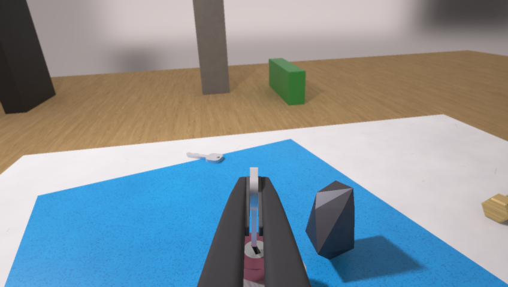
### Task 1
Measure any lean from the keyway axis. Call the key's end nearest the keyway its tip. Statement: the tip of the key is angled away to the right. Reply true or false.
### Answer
false

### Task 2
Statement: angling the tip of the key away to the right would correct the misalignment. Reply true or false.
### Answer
true

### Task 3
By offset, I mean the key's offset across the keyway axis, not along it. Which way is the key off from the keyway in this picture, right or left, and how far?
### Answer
Left, 0.9 mm

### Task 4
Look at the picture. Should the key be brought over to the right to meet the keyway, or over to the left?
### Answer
right

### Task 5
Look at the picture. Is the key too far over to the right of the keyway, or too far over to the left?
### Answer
left

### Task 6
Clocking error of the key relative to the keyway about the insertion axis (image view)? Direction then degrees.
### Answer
CW 21 deg

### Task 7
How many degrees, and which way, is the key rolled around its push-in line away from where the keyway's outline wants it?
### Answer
21° clockwise.

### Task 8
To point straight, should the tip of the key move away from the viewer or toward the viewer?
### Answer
toward
